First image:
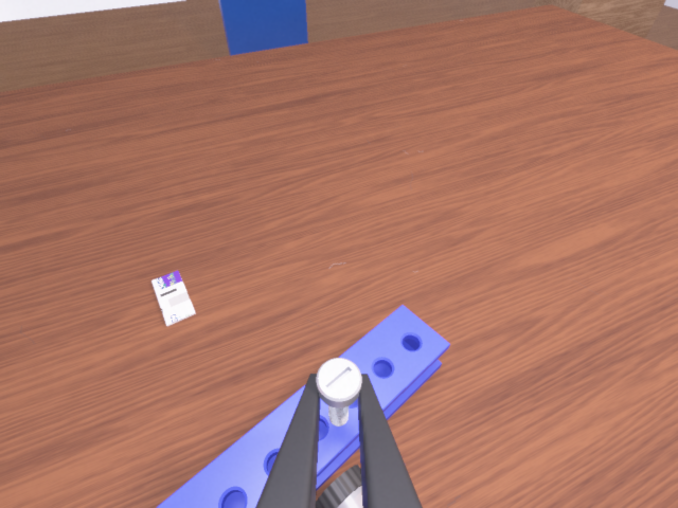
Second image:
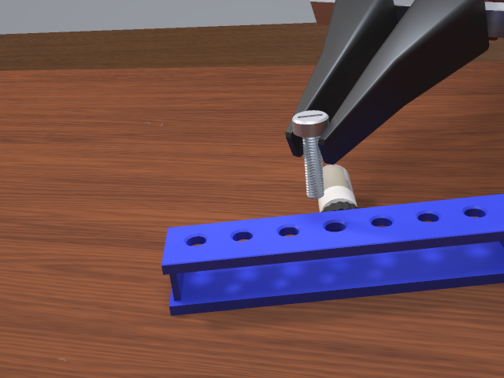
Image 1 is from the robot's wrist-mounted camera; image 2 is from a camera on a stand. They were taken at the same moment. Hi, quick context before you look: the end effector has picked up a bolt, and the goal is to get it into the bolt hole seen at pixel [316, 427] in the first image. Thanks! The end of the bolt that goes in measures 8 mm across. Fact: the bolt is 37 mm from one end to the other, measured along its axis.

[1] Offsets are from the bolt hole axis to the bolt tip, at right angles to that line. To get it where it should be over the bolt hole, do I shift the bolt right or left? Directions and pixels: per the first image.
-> left
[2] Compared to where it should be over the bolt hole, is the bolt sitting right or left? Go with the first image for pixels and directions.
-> right
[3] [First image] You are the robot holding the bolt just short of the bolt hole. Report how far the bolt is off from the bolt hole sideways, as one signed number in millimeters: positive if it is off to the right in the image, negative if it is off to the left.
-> +9.5 mm
